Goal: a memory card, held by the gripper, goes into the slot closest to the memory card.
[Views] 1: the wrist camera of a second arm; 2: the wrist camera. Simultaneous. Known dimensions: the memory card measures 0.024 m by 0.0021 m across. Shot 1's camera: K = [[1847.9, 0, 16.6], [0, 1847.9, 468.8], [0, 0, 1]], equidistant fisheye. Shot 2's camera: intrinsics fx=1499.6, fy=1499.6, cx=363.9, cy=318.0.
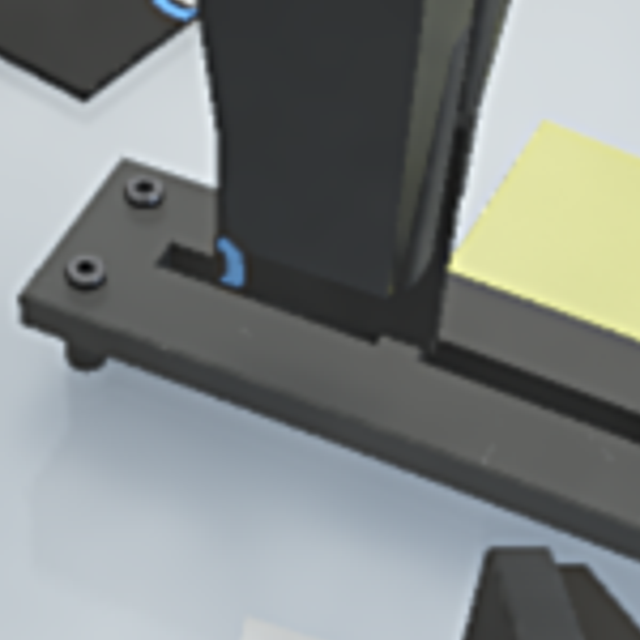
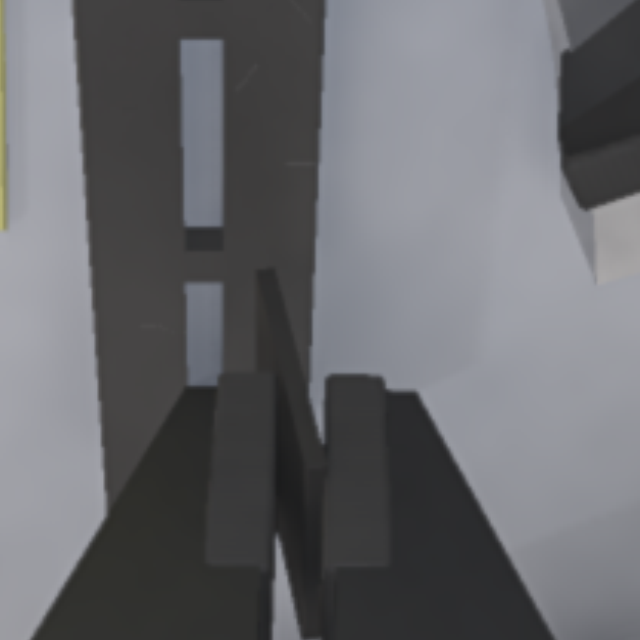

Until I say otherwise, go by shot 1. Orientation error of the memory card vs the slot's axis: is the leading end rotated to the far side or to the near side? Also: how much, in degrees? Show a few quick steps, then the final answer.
If it were straight, the memory card would be seen about 44° from end-on
It's seen about 40° from end-on
Its tail end leans 44 - 40 = 4° to the near side, so its leading end points to the far side
Answer: far side, 4 degrees
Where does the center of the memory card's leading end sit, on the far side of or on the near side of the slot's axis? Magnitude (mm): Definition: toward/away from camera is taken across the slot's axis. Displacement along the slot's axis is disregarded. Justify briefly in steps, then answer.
Shot 1: leading end at (325, 308), slot at (271, 292)
Shot 2: leading end at (264, 354), slot at (205, 372)
Let g be the gap along the axis, d the offset away from shot 1's camera, and s the offset to the right in shot 1
s ≈ 5.8 mm
In shot 1 it looks -1.1 mm out along the axis: 0.7 g + 0.71 d - 0.01 s = -1.1
In shot 2 it looks 6.7 mm across the axis (right is positive): -0.96 d - 0.28 s = 6.7
Solving: g = 7.3 mm, d = -8.7 mm
Answer: near side, 8.7 mm
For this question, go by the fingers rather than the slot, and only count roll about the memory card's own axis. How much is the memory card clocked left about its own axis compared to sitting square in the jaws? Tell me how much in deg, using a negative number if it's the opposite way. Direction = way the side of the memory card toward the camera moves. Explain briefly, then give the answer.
Across its leading end, its midline runs from (217, 271) to (435, 347)
Square in the fingers, that would run from (218, 271) to (435, 347)
So it's rolled about 0°
Answer: 0
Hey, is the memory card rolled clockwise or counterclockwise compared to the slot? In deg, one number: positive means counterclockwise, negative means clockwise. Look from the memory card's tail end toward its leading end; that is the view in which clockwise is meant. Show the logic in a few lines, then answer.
Across its leading end, its midline runs from (217, 271) to (435, 347)
Matched to the slot, that would run from (218, 270) to (434, 348)
So it's rolled about 1° counterclockwise
Answer: 1
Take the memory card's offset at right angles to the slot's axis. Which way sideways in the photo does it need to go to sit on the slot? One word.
left
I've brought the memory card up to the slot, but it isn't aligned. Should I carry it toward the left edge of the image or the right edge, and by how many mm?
The left edge, 5.8 mm
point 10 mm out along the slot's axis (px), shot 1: (277, 225)
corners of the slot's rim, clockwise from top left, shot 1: (170, 241), (390, 319), (376, 346), (153, 265)
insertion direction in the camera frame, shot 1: [0.03, 0.63, 0.78]
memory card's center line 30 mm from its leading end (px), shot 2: (310, 543)
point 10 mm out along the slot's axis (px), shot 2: (208, 427)
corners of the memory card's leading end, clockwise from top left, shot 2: (255, 268), (274, 266), (273, 433), (256, 435)
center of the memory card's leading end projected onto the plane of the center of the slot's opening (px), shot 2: (261, 315)
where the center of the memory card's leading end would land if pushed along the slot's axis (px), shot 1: (318, 357)
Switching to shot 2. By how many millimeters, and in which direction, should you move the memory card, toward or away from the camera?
7.9 mm away from the camera
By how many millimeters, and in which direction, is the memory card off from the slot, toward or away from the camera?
7.9 mm toward the camera
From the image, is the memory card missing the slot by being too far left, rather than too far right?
No
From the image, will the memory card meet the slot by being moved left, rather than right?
Yes
